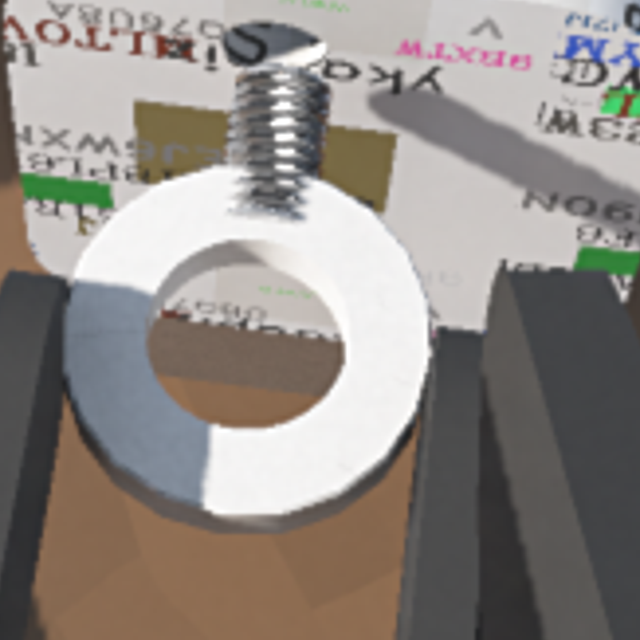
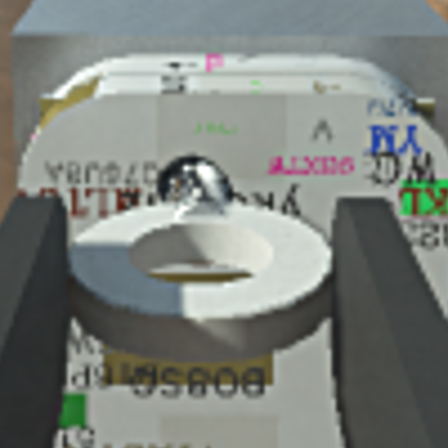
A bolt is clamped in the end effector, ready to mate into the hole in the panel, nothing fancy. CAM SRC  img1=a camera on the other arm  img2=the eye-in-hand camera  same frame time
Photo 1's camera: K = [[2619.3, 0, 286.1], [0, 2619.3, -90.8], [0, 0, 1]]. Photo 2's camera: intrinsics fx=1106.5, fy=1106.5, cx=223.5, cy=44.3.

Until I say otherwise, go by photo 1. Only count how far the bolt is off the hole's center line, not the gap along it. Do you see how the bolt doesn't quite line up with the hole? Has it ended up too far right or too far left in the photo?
It's ended up too far right.

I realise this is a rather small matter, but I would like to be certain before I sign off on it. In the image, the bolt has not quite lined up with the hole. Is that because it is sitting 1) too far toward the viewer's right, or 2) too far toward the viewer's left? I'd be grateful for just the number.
1
